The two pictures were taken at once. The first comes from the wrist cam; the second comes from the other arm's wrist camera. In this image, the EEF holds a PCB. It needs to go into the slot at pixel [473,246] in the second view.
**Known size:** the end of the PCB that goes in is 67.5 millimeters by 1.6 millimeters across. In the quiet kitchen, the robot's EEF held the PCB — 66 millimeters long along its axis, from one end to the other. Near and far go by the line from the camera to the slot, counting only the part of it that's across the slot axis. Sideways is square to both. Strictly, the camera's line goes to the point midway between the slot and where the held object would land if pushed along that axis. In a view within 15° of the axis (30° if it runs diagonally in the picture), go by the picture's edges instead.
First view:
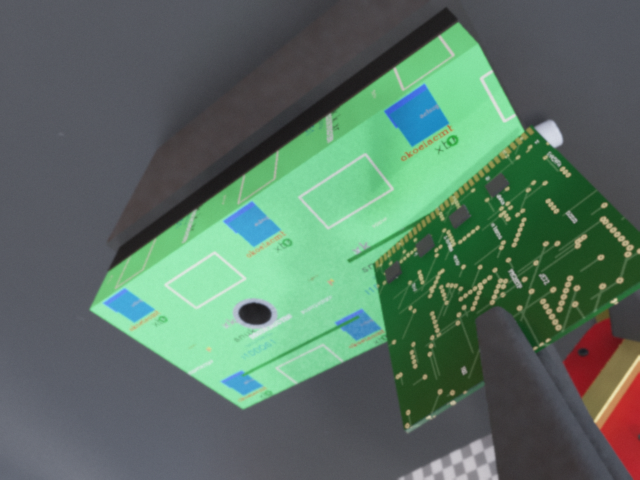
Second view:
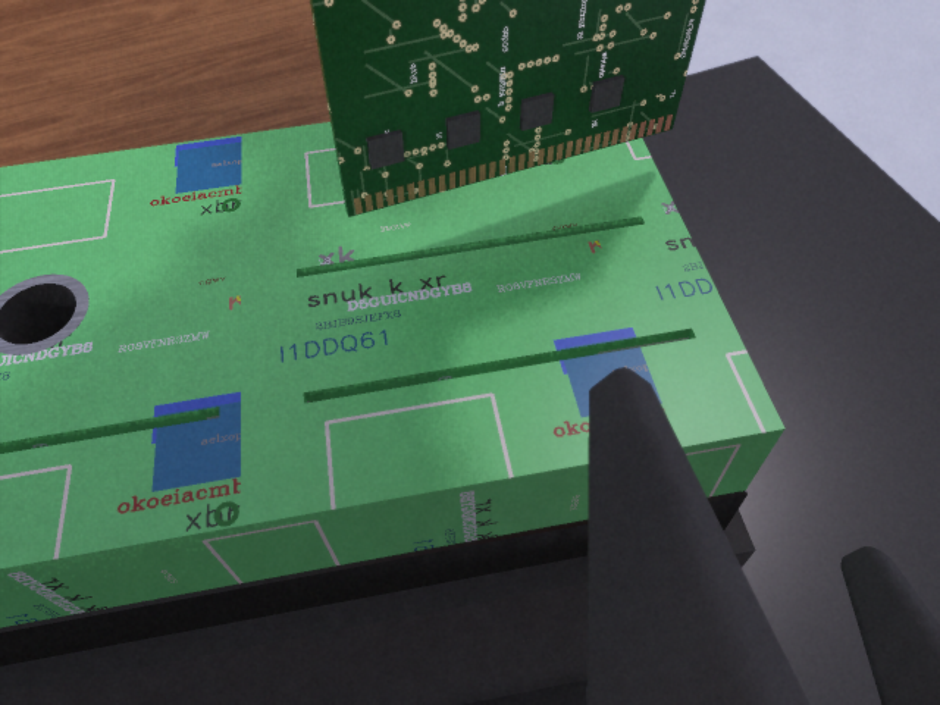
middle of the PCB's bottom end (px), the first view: (446, 201)
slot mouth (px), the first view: (425, 217)
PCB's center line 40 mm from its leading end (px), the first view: (483, 281)
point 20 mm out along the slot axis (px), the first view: (437, 253)
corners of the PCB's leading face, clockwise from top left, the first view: (375, 261), (527, 127), (530, 131), (378, 263)
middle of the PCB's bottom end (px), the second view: (518, 169)
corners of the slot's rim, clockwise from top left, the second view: (300, 268), (638, 216), (641, 224), (300, 276)
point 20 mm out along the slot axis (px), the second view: (470, 164)
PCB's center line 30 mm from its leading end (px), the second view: (528, 16)
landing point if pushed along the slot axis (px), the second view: (517, 206)
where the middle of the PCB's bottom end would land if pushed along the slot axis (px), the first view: (439, 186)

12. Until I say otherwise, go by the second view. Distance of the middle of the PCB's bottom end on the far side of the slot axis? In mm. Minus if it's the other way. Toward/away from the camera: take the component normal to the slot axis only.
+10.7

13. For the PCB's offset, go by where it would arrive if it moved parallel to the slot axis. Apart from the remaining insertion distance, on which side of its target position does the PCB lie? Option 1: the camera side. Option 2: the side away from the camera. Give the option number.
2

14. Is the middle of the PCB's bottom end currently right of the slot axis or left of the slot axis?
right

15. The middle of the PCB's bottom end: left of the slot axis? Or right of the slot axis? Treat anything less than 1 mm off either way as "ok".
right

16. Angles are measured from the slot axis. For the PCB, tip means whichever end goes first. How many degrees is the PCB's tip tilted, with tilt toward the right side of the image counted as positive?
-1.9°

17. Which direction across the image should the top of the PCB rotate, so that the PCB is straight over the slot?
Left

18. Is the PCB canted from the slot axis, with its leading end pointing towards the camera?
yes

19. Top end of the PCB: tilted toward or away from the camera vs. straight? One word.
away

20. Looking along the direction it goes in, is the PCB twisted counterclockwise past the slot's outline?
Yes.

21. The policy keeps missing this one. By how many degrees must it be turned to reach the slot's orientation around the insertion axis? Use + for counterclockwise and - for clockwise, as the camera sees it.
-12.5°
